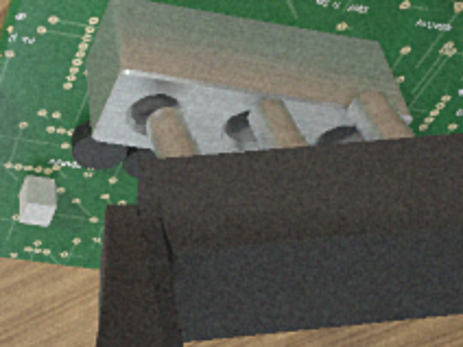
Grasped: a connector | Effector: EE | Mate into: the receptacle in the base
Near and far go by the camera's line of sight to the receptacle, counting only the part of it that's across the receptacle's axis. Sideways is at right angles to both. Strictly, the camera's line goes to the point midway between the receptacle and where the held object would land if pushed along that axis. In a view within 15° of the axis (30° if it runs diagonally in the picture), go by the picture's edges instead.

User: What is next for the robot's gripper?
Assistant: Tilt the connector's rear end 9° left and 5° away from the camera, pivoting on its leading end. Twist it 13° clockwise, as seen from its rear end. Shift the connector 0.0023 m left and 0.0044 m away from the camera. Then slide it straight in.
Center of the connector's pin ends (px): (268, 114)
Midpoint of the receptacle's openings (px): (251, 130)
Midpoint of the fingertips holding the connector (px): (348, 234)
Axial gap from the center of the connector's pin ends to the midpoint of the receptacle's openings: 0.0019 m
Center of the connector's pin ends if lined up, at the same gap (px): (254, 142)
